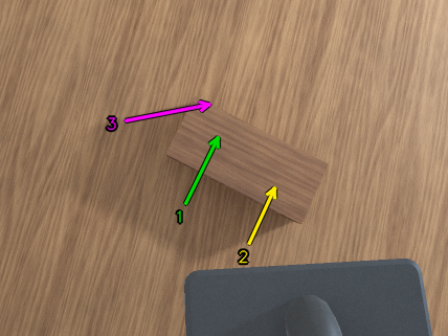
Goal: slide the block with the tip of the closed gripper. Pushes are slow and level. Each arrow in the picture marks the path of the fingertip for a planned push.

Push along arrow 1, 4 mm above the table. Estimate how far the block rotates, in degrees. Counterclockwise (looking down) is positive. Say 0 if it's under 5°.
-30
